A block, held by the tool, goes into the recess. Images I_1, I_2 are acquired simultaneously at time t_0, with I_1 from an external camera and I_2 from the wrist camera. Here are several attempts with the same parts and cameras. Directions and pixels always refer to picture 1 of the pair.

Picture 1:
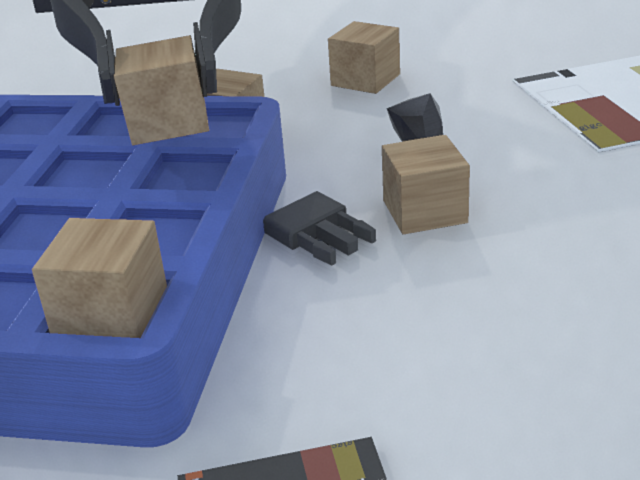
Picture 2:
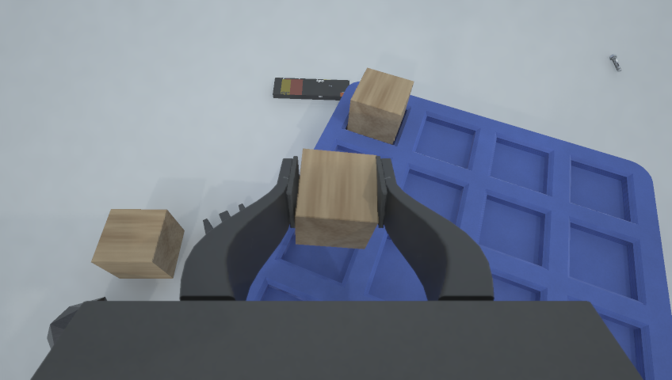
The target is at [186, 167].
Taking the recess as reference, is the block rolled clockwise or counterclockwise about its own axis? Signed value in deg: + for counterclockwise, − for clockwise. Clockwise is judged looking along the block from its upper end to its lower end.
+19

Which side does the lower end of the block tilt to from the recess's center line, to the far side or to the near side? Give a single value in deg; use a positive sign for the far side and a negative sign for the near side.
-2

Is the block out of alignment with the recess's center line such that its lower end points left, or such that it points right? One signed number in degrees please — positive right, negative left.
+3

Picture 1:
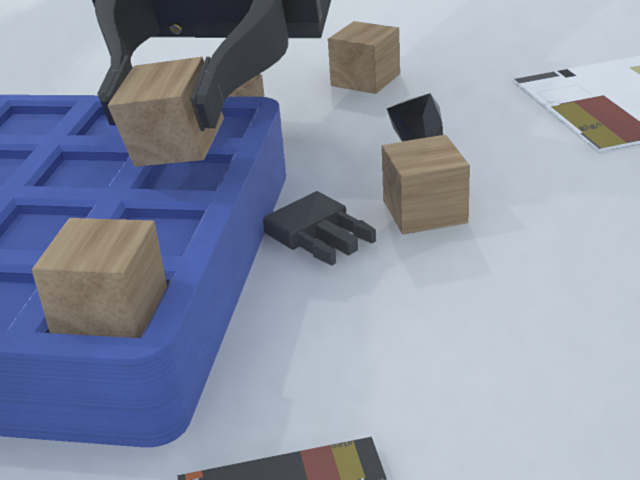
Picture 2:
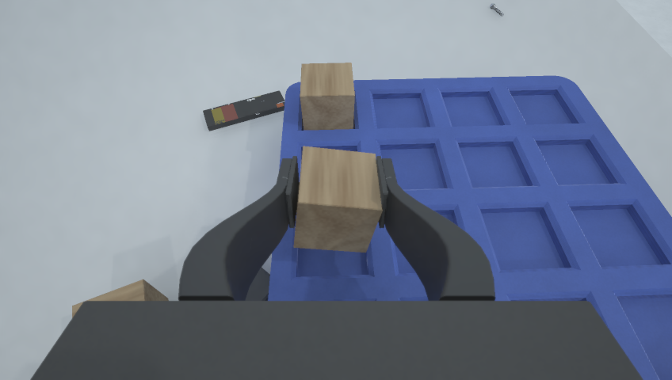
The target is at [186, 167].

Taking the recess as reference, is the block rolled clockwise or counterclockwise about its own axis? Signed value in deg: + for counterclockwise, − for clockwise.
-2

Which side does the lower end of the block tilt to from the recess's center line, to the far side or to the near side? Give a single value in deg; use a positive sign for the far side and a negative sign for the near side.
+3

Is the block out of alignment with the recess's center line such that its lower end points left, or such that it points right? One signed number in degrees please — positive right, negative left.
+10

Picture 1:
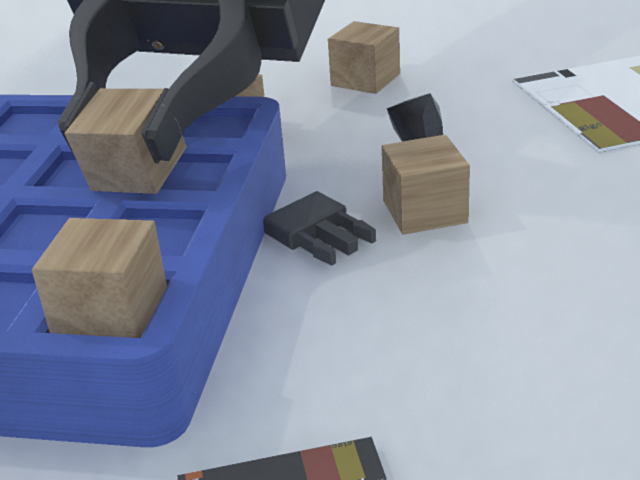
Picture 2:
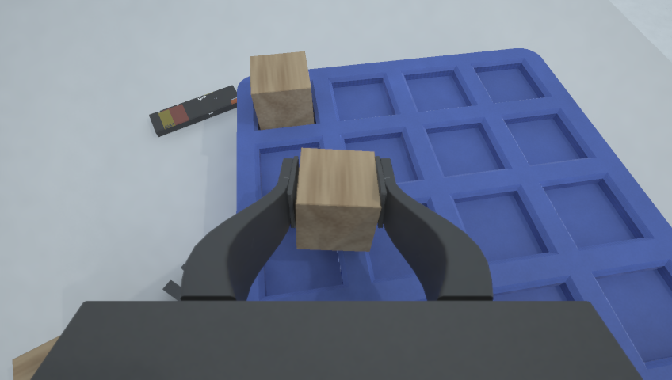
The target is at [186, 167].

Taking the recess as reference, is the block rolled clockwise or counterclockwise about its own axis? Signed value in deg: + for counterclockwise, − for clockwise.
-9

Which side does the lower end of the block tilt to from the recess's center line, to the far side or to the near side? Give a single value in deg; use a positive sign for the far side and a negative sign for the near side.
+7

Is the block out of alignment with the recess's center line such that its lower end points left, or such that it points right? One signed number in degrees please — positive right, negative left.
+9
